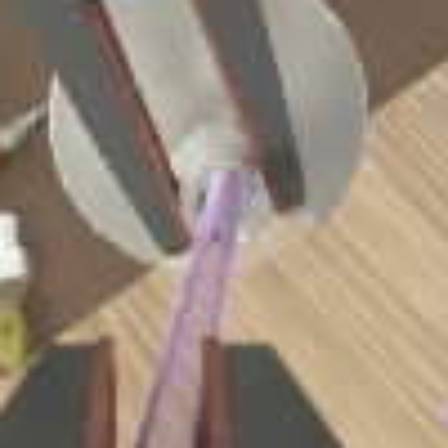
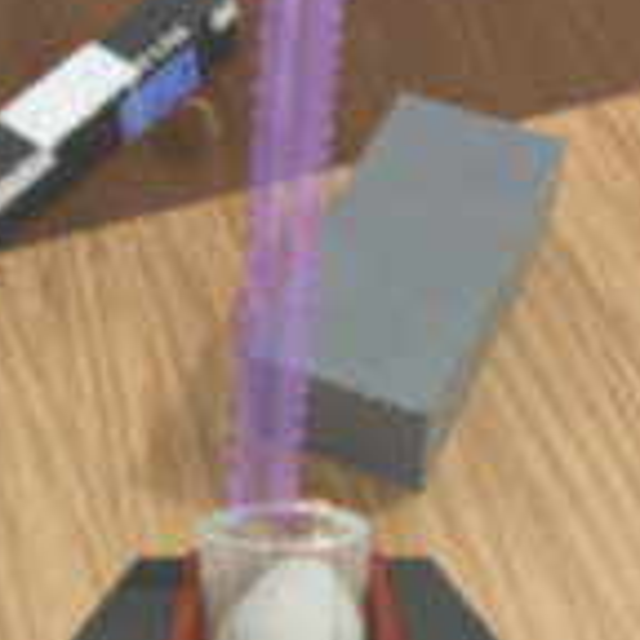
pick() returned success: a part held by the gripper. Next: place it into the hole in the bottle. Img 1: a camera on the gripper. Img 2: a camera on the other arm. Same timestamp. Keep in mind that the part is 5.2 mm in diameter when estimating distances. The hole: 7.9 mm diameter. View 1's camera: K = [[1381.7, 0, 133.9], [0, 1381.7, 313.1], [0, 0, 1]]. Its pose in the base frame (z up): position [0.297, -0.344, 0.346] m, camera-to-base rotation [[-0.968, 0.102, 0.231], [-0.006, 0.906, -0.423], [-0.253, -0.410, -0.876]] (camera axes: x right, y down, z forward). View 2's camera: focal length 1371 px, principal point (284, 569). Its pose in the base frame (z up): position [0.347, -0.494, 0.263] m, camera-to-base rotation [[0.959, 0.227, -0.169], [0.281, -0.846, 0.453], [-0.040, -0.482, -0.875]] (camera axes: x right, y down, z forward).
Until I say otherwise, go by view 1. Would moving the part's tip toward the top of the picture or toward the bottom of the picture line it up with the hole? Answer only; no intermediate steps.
Down
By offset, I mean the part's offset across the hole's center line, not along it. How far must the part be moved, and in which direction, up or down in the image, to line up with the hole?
3.6 mm down
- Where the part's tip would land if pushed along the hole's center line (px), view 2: (258, 533)
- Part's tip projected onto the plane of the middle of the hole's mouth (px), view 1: (228, 180)
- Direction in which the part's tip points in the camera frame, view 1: [0.12, -0.31, 0.94]
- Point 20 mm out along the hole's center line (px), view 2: (283, 255)
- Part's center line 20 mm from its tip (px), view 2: (282, 235)
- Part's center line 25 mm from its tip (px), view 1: (219, 226)
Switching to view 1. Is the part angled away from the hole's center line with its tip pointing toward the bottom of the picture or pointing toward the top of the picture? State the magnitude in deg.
0°
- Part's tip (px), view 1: (229, 183)
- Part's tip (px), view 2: (258, 511)
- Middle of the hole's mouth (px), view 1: (225, 205)
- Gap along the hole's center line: 1.6 mm
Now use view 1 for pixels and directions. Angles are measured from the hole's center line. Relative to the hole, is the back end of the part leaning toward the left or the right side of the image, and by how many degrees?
Toward the left side, 6 degrees
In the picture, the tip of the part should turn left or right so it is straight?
left
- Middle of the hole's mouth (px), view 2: (284, 522)
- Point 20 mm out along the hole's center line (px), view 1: (232, 240)
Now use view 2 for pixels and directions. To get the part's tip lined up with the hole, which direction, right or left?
Right
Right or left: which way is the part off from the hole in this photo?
It's off to the left.
